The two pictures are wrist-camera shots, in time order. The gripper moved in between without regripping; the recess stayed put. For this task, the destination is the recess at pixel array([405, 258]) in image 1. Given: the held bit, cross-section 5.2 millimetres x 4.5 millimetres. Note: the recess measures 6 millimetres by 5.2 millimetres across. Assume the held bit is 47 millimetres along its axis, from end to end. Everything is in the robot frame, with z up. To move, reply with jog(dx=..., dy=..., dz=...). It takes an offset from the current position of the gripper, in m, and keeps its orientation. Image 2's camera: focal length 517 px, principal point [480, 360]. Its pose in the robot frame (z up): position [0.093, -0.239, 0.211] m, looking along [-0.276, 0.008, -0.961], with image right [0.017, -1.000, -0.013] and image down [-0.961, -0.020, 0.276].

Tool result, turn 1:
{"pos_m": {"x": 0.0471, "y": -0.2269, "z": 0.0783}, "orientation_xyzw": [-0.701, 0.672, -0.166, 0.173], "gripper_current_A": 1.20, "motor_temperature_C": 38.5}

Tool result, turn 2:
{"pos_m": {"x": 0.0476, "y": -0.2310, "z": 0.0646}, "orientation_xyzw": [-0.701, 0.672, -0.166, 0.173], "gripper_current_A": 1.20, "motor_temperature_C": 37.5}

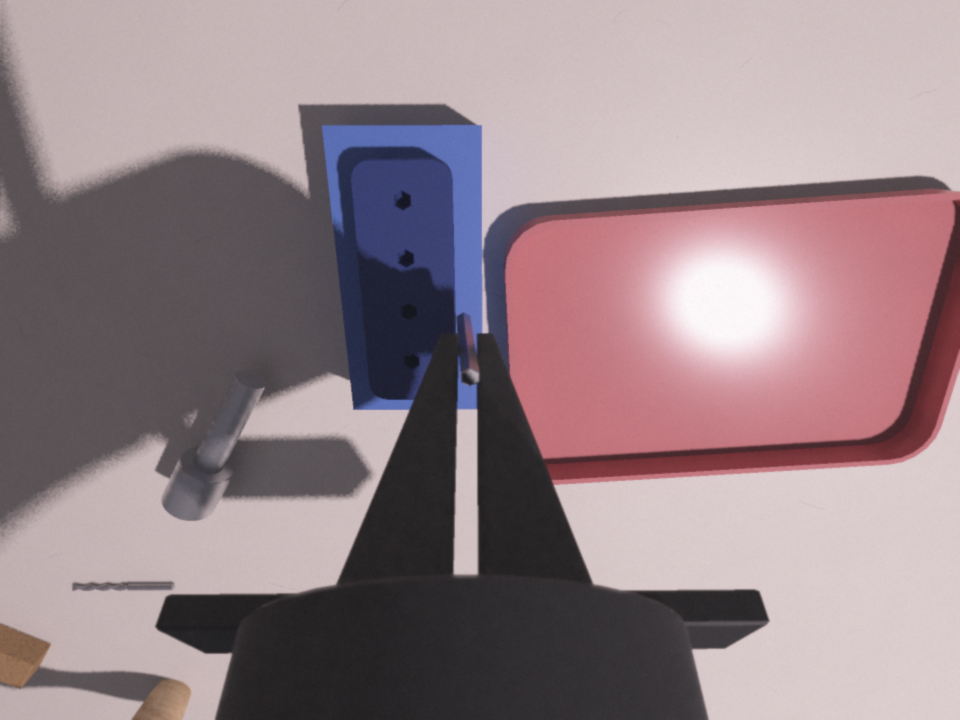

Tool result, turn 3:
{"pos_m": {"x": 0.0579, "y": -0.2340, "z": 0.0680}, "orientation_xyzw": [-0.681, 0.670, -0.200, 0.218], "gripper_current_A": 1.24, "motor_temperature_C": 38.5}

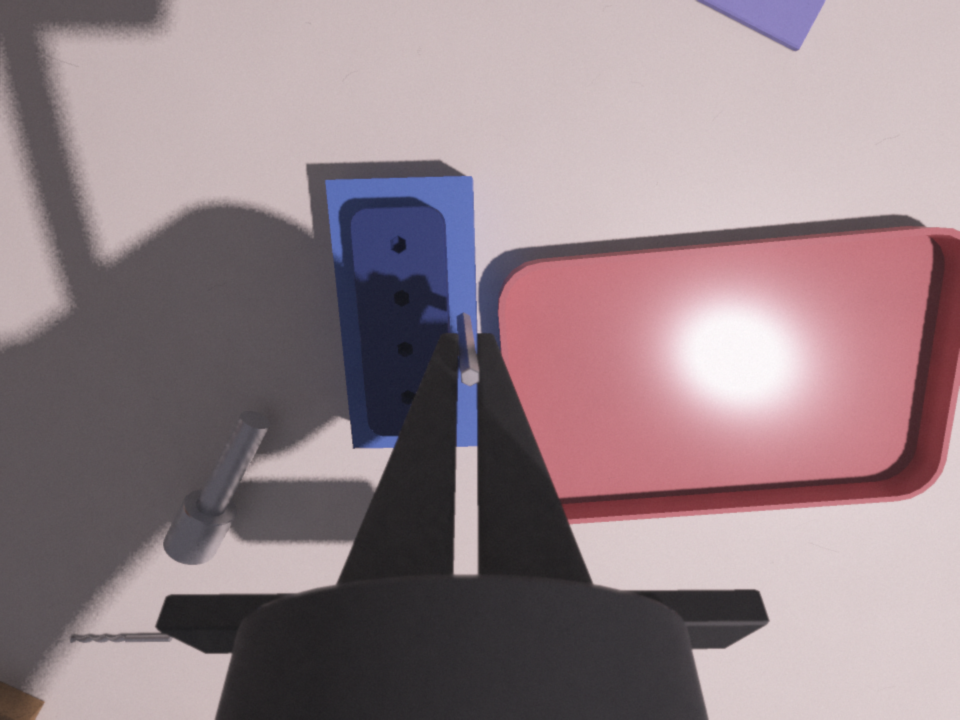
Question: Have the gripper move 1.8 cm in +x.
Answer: jog(dx=0.0180, dy=0.0000, dz=0.0000)

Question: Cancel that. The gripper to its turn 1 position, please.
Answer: jog(dx=-0.0108, dy=0.0071, dz=0.0103)
